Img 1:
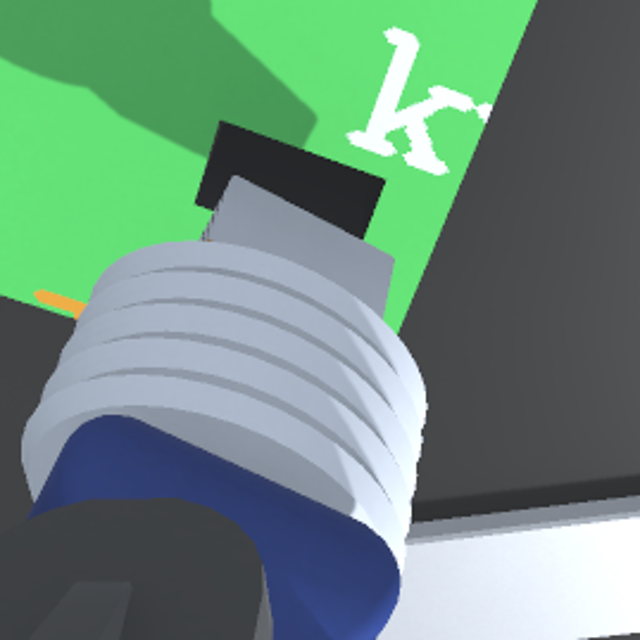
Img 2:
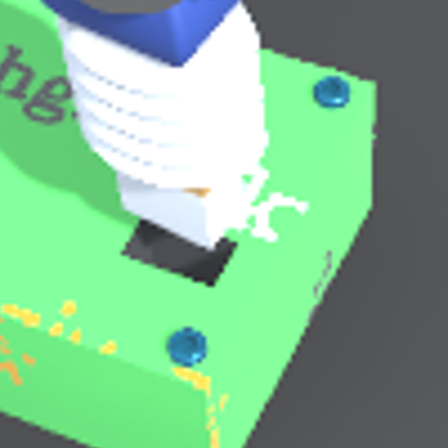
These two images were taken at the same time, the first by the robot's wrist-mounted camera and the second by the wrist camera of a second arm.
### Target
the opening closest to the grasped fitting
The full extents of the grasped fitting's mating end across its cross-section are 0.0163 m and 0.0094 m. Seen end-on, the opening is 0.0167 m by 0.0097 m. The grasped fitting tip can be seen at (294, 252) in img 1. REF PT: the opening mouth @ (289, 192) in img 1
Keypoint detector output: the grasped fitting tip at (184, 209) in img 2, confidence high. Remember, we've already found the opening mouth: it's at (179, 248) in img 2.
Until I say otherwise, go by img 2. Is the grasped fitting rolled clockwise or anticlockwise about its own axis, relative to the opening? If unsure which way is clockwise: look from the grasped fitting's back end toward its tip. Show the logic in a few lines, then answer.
Across its tip, its midline runs from (143, 190) to (226, 229)
Matched to the opening, that would run from (139, 195) to (230, 224)
So it's rolled about 8° clockwise
Answer: clockwise
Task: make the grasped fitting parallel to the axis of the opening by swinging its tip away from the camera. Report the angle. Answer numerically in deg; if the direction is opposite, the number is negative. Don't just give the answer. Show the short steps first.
If it were straight, the grasped fitting would be seen about 39° from end-on
It's seen about 39° from end-on
Its back end leans 39 - 39 = 0°
Answer: 0
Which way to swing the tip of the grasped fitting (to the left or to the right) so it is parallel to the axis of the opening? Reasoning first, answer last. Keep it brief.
Tip at (184, 209)
30 mm back along its center line: (162, 70)
If it were straight, that would be at (168, 71)
The difference has a component of 6.4 px to the left
At about 7.3 px/mm, that's 6.4 / 7.3 = 0.9 mm
Its back end leans asin(0.9 / 30) = 2° that way, so its tip points to the right
Answer: left
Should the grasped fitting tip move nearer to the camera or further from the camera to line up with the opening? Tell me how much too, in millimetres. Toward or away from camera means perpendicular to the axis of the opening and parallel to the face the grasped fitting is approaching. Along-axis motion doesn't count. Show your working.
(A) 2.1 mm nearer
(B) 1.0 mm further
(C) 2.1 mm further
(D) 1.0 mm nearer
Img 2: tip at (184, 209), opening at (179, 248)
Img 1: tip at (294, 252), opening at (289, 192)
Let g be the gap along the axis, d the offset away from img 2's camera, and s the offset to the right in img 2
s ≈ 1.5 mm
In img 2 it looks 5.8 mm out along the axis: 0.61 g + 0.79 d = 5.8
In img 1 it looks 5.3 mm out along the axis: 0.48 g - 0.78 d - 0.4 s = 5.3
Solving: g = 10.7 mm, d = -1.0 mm
Answer: B
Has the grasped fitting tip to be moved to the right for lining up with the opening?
no
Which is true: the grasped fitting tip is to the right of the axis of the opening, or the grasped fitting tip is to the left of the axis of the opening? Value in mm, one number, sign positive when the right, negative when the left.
1.5
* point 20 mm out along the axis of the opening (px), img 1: (262, 298)
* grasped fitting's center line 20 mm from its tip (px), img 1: (258, 371)
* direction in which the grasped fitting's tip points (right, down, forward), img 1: [0.03, -0.61, 0.79]
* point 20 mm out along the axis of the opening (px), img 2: (169, 166)
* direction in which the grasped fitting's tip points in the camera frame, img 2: [0.11, 0.51, 0.85]
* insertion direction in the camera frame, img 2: [0.08, 0.51, 0.86]
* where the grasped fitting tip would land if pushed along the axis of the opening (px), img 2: (189, 252)
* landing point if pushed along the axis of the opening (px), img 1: (307, 198)
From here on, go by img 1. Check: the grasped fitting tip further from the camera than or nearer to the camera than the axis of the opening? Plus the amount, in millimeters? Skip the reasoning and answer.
further, 0.2 mm
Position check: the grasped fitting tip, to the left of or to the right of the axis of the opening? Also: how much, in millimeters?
right, 1.8 mm
